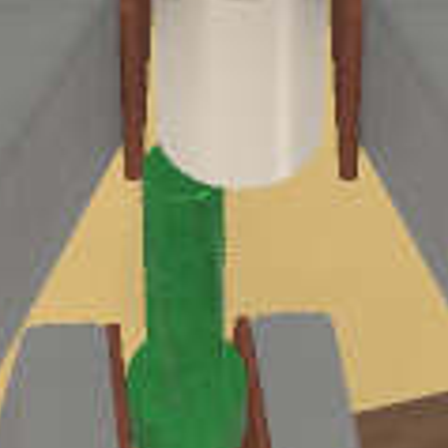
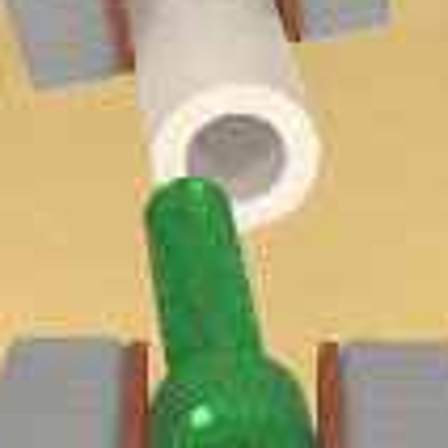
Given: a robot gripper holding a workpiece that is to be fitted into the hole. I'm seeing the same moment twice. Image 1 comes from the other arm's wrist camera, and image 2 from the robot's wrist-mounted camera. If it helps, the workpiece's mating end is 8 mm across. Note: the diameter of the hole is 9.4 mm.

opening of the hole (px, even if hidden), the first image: [239, 122]
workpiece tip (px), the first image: [182, 165]
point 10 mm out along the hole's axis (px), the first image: [239, 198]
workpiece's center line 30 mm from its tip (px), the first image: [186, 374]
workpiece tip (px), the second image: [187, 212]
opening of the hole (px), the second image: [235, 158]
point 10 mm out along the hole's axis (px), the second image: [249, 214]
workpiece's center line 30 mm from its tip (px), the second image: [225, 413]
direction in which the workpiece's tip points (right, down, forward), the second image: [-0.10, -0.37, 0.92]
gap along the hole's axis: 6 mm
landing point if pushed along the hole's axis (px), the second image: [180, 176]
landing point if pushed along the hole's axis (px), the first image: [182, 116]
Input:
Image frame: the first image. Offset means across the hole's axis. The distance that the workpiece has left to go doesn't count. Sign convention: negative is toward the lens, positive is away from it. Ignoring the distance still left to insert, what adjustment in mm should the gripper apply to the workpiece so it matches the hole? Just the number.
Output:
-1
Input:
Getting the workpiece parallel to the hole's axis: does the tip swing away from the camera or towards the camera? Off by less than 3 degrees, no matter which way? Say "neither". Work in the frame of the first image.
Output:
neither
